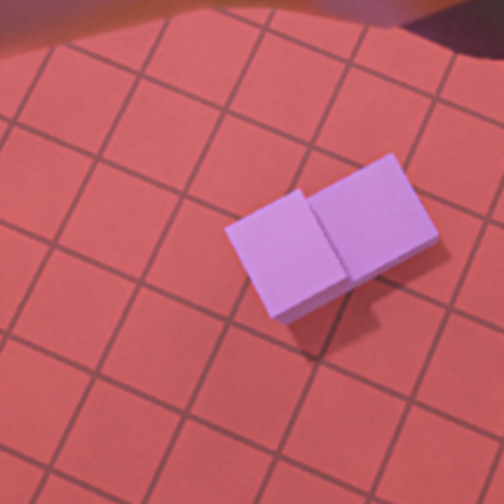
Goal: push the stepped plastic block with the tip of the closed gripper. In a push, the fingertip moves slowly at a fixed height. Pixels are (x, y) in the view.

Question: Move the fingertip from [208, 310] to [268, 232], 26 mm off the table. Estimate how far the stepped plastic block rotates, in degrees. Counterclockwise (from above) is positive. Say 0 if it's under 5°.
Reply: -13
